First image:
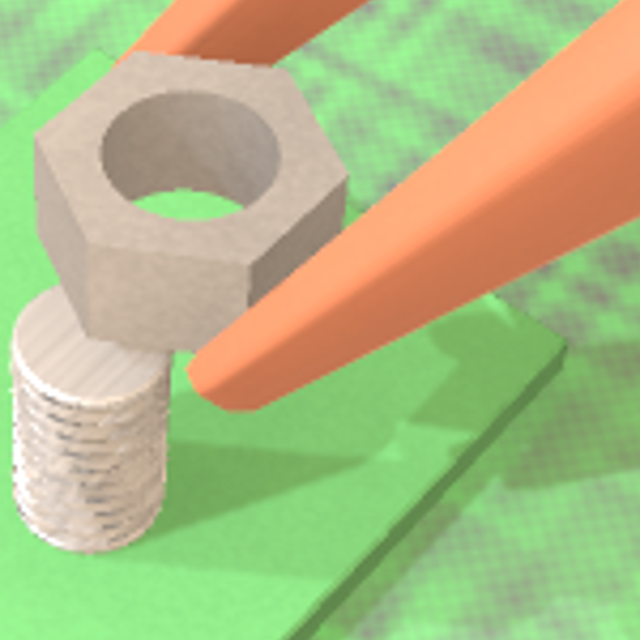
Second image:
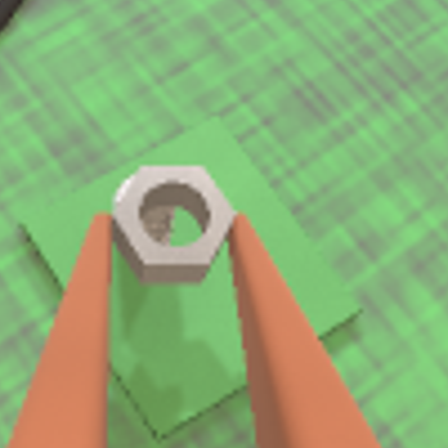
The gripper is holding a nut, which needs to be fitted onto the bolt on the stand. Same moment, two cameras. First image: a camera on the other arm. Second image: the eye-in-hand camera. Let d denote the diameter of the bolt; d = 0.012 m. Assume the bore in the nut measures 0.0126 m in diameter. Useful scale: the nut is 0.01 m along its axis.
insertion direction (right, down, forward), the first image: [-0.01, 0.59, 0.80]
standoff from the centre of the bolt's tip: 1.8 mm

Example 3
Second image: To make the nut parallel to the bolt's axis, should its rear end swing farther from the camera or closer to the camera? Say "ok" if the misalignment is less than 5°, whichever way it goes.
ok
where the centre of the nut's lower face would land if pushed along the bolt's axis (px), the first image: [184, 268]

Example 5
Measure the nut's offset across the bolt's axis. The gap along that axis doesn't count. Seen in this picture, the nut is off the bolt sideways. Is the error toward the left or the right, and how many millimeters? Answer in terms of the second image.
Toward the right, 5.0 mm

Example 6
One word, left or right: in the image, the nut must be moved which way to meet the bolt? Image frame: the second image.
left
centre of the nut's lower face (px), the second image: [168, 236]

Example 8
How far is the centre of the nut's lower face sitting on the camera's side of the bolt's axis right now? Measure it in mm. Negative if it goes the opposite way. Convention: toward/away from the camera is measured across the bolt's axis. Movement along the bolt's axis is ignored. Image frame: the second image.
7.9

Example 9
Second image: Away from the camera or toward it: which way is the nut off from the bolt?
toward
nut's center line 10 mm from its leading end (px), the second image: [174, 214]
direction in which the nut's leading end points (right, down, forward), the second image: [-0.07, 0.41, 0.91]

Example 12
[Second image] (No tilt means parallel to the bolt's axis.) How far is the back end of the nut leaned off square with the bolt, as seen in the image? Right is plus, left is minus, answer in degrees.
2.9°
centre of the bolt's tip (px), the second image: [145, 199]
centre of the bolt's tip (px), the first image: [92, 338]
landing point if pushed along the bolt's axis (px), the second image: [167, 240]
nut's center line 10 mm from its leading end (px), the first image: [190, 155]
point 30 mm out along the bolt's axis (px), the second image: [152, 120]
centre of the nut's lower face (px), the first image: [185, 253]

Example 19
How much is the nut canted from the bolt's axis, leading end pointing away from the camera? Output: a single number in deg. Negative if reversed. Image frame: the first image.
-2.8
